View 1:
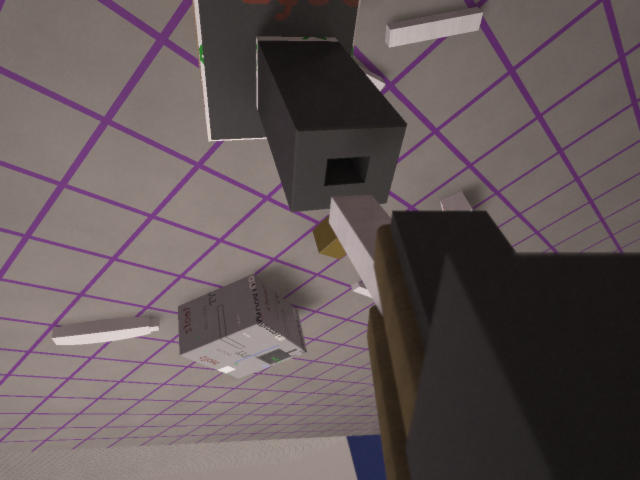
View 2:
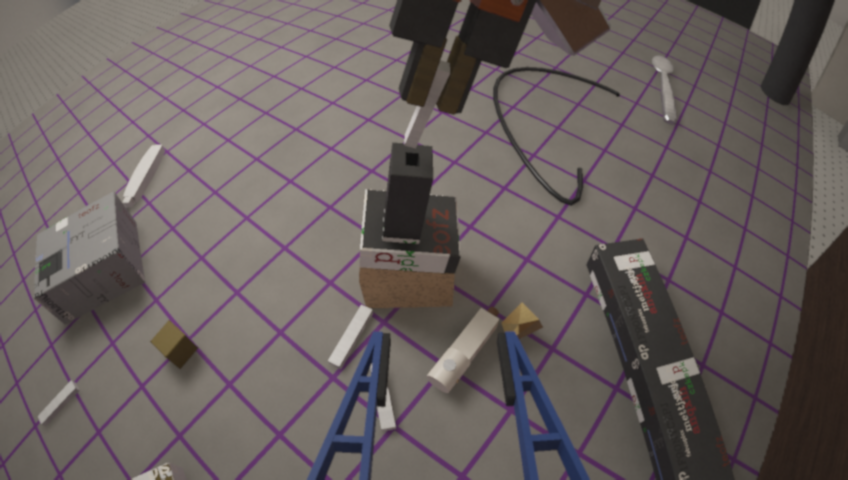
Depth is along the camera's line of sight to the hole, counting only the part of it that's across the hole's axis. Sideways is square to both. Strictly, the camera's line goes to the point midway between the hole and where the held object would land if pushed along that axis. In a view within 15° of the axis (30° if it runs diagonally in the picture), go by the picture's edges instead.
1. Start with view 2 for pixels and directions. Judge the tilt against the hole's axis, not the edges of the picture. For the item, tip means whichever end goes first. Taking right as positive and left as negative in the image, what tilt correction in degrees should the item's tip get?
11°
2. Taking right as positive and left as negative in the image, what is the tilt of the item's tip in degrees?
-11°
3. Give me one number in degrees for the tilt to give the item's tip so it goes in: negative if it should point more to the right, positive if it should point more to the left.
-11°
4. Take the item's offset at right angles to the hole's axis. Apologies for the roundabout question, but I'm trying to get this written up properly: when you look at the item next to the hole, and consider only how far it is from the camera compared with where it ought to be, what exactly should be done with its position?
Move it closer to the camera
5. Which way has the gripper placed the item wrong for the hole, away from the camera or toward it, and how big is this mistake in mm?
Away from the camera, 1.8 mm.
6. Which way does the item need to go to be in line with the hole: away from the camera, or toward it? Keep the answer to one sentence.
It needs to go toward the camera.
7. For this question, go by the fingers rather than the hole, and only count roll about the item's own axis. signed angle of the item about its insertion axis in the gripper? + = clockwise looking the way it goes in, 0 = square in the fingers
+5°
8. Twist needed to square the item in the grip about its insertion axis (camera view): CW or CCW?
CCW
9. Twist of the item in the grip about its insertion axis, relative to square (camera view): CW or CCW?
CW
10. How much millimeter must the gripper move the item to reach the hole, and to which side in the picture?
2.3 mm to the right
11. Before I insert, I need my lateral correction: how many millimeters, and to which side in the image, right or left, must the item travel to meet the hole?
2.3 mm, right
